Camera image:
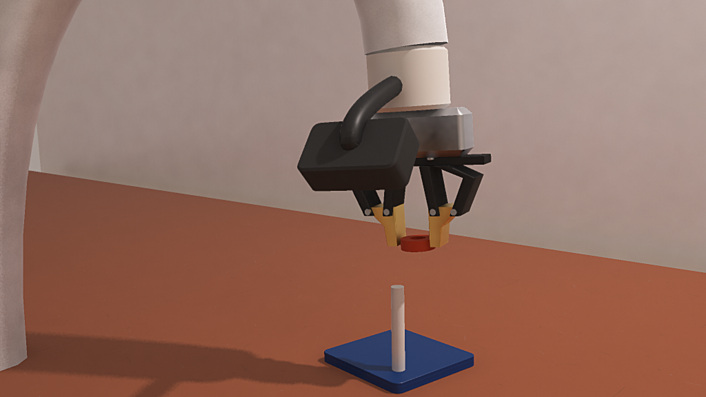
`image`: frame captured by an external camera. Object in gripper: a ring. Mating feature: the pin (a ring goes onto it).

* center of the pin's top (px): [397, 286]
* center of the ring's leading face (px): [418, 248]
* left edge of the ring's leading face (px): [401, 249]
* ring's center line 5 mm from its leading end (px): [417, 241]
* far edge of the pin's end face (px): [397, 284]
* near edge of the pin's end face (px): [397, 288]
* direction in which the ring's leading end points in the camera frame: [0.07, 0.99, 0.13]
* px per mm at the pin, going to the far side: 0.4
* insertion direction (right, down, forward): [0.02, 0.99, 0.16]
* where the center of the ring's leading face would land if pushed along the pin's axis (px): [418, 286]
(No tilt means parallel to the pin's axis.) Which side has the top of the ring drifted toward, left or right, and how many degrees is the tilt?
Left, 3°
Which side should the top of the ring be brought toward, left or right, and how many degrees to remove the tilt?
Right, 3°
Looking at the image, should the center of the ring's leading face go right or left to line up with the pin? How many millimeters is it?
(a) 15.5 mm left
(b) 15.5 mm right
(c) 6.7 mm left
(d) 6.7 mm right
a
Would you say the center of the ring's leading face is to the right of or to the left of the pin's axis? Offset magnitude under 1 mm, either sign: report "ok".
right
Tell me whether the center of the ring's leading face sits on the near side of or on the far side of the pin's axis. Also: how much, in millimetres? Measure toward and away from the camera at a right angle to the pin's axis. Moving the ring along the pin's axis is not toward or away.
Can't tell exactly from this view: somewhere between 4.0 mm to the near side and 8.0 mm to the far side. A closer look or another angle would help.
